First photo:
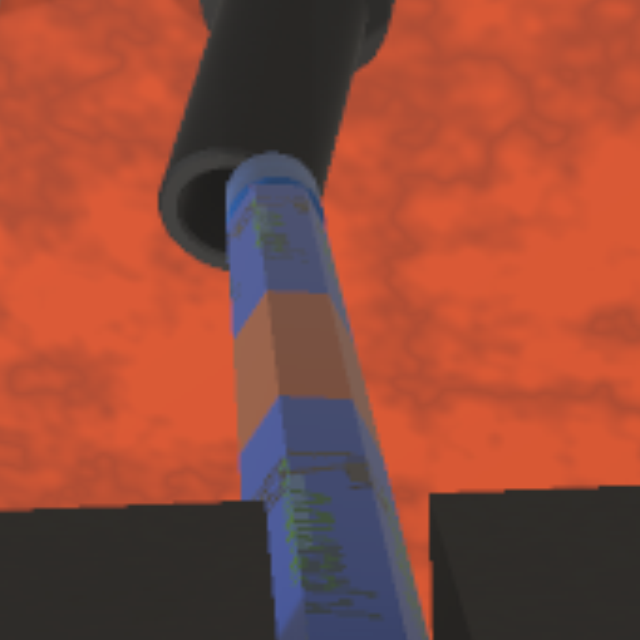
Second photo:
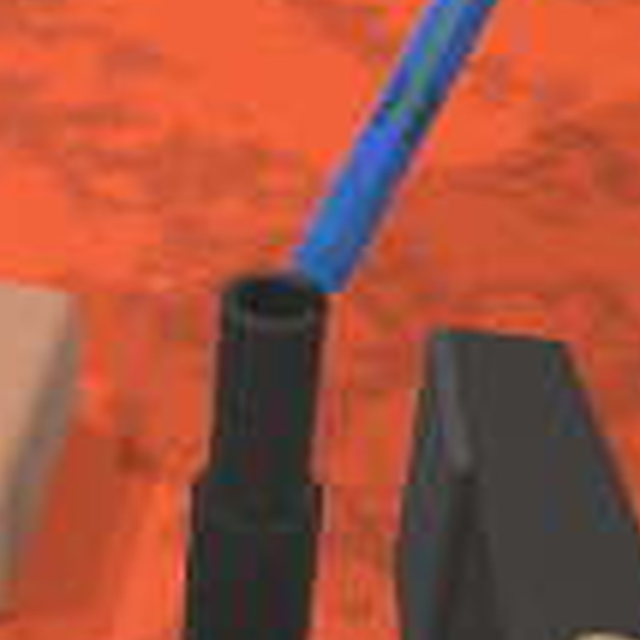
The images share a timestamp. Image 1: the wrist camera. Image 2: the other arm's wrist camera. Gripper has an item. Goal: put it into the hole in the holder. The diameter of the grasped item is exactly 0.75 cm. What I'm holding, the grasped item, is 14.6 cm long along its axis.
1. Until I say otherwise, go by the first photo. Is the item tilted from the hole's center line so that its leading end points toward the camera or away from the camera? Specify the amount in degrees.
Away, 32 deg

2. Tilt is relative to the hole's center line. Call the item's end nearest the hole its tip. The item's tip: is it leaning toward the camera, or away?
away

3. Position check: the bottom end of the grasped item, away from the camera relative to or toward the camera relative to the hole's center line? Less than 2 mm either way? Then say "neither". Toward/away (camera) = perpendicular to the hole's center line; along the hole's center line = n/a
Toward

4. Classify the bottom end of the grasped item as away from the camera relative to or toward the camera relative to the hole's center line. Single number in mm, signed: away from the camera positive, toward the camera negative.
-4

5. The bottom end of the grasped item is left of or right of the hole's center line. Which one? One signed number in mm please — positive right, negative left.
2
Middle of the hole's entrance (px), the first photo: (235, 214)
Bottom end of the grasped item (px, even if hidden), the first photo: (271, 197)
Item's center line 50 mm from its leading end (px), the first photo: (290, 317)
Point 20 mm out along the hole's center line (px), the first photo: (188, 378)
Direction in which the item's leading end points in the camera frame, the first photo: [0.00, -0.20, 0.98]
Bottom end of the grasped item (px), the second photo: (313, 283)
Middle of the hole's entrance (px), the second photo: (274, 298)
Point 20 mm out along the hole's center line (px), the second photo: (287, 150)
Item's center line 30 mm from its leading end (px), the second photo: (433, 57)
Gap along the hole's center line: 2 mm
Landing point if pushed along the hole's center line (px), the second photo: (312, 294)
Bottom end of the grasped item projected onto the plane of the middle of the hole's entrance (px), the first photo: (275, 185)

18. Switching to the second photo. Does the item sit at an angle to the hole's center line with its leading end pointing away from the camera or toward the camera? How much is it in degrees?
Toward, 23 deg

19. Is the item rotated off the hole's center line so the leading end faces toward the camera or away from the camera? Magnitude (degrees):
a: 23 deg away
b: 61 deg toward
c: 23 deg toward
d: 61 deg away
c
